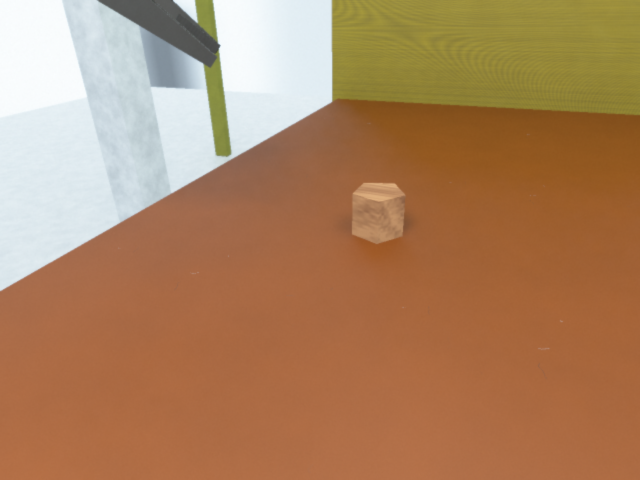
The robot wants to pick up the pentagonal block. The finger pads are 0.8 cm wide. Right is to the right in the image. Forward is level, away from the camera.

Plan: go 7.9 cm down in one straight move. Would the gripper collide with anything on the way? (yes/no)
no
